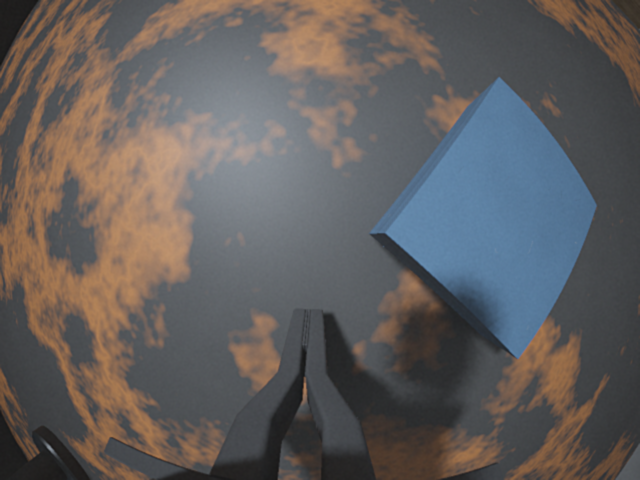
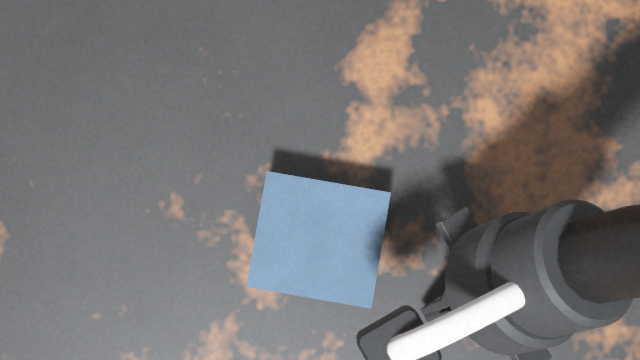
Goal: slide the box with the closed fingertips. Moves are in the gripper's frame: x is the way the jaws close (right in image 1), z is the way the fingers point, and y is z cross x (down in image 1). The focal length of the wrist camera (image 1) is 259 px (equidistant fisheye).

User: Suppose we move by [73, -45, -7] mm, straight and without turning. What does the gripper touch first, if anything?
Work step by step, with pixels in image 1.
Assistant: Path of the gripper's tip: [308, 328] to [530, 238]
Height above the table: 5 mm to 33 mm
After 38 mm, a finger hits the box at [425, 271].
Answer: The box
